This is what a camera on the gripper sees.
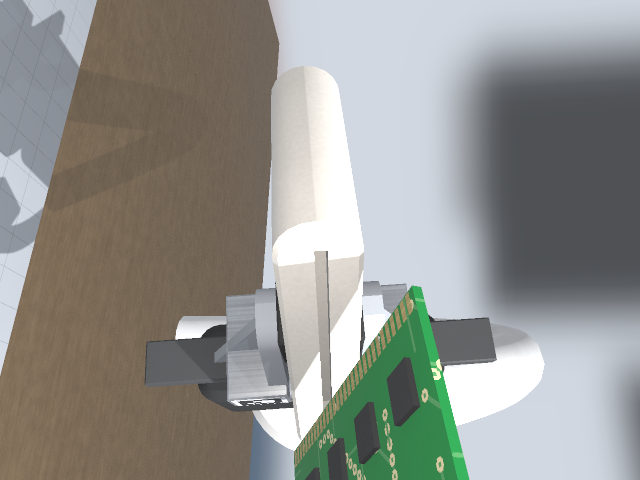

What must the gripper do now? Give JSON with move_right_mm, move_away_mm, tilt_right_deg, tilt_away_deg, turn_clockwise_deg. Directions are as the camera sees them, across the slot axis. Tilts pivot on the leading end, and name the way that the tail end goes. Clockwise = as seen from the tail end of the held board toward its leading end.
{"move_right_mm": -3.2, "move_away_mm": 0.8, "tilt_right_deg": 0, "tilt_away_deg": 0, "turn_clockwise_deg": -20}

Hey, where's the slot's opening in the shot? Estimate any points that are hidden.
(325, 355)

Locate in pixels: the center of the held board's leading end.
(344, 385)

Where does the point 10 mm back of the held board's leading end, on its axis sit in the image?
(350, 435)

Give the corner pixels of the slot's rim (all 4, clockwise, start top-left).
(314, 253), (327, 252), (332, 422), (323, 422)

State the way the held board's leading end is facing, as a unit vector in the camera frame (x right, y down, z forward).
[-0.07, -0.73, 0.68]

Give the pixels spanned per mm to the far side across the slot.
2.6

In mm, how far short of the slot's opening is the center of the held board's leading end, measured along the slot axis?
7.4 mm

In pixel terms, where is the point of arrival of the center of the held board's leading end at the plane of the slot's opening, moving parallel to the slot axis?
(341, 351)

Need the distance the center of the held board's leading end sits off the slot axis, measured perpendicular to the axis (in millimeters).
3.3 mm
